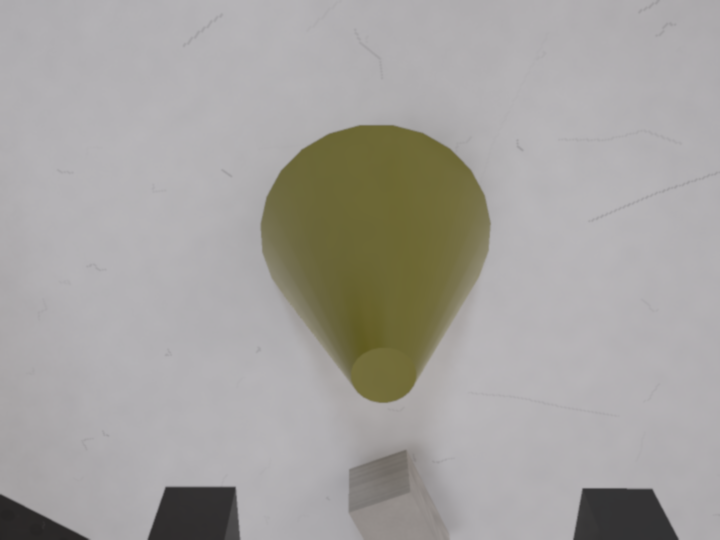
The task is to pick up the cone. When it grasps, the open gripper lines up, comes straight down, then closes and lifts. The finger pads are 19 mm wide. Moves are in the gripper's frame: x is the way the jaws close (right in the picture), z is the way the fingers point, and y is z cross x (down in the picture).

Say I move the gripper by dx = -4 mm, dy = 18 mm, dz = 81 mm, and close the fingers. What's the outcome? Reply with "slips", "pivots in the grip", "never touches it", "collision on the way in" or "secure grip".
secure grip

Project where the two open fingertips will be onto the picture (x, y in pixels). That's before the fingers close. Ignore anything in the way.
[276, 350] and [467, 351]
